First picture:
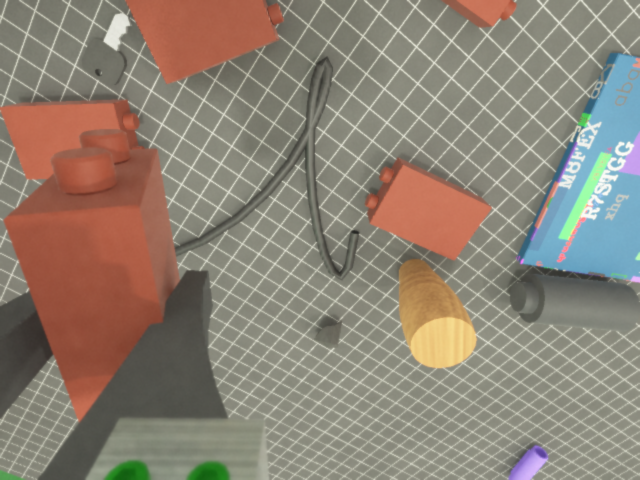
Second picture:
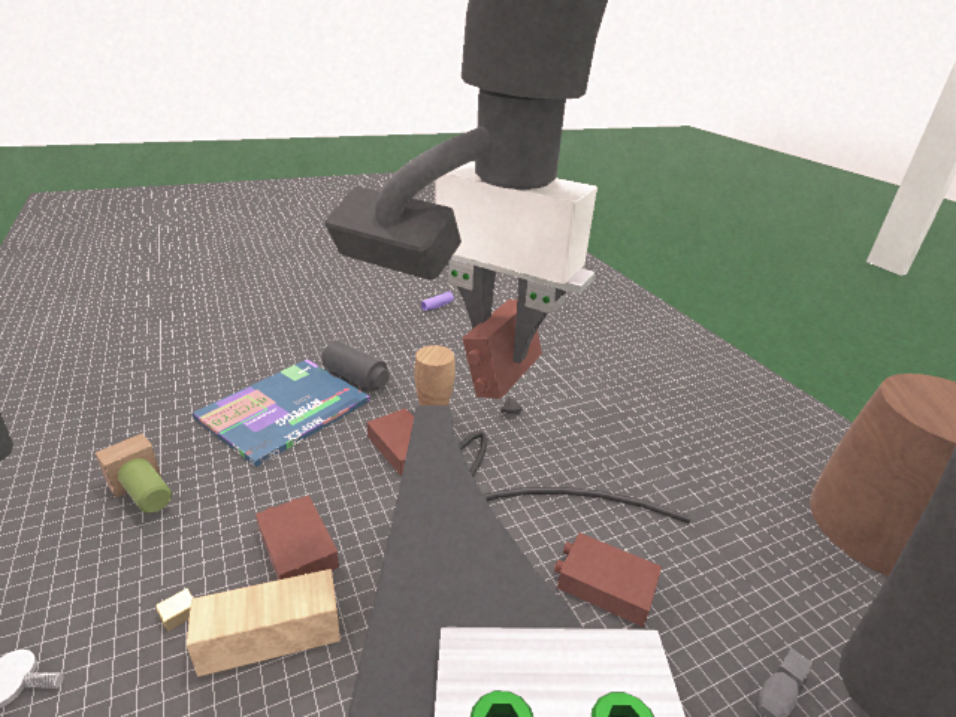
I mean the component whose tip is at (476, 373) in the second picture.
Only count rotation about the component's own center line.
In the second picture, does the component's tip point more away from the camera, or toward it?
toward

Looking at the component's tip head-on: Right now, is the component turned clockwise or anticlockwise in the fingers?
anticlockwise
